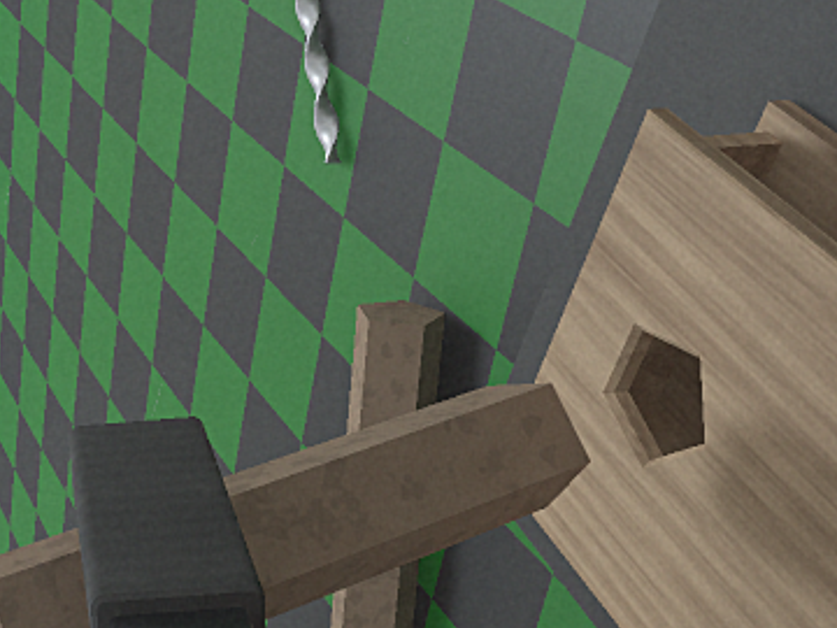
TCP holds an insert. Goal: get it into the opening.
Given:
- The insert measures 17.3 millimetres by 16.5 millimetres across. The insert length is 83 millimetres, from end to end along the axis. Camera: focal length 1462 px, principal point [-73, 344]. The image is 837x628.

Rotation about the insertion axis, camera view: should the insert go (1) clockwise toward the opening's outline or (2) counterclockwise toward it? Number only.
1

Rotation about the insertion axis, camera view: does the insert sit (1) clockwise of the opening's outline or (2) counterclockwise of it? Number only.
2

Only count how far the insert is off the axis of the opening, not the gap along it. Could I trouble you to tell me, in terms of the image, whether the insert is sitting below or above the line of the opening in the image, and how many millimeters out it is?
Below, 3 mm

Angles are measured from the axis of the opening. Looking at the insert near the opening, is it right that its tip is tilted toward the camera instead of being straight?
No

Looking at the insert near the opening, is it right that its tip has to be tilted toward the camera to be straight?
Yes

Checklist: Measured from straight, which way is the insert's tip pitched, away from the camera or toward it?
The tip is pitched 10° away from the camera.

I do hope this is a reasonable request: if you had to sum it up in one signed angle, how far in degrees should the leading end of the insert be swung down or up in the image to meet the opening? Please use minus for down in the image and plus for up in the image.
-10°
